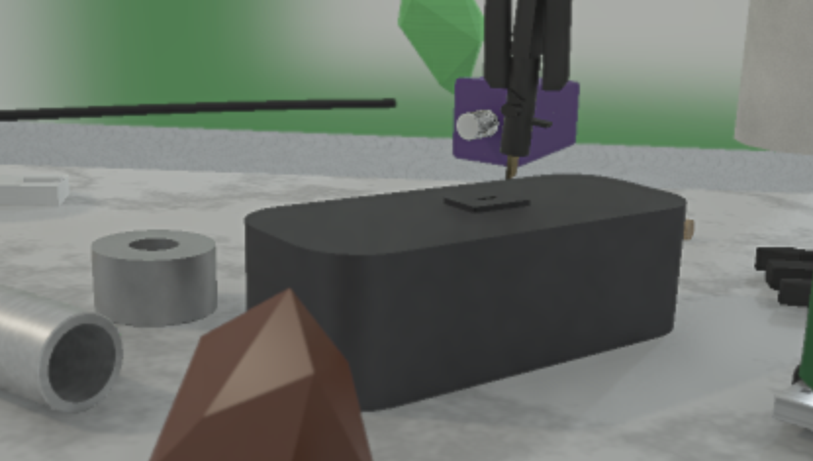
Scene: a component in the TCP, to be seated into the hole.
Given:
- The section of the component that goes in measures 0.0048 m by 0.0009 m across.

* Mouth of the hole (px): (487, 198)
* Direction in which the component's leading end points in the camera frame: [-0.12, 0.91, 0.40]
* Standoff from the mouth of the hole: 4.4 mm
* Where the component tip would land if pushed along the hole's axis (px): (510, 198)
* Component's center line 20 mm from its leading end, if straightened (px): (517, 77)

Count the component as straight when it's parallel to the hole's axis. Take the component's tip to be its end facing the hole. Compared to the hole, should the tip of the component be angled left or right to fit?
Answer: Right.

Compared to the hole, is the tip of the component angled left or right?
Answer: Left.

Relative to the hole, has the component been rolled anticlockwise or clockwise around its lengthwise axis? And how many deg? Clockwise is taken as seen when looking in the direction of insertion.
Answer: Hard to tell from this view: probably between 4° anticlockwise and 43° anticlockwise. I'd look again from closer, or from another side.

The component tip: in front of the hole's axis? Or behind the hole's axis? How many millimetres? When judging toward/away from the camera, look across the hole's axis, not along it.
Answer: Behind, 1.1 mm
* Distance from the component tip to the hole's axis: 4.8 mm
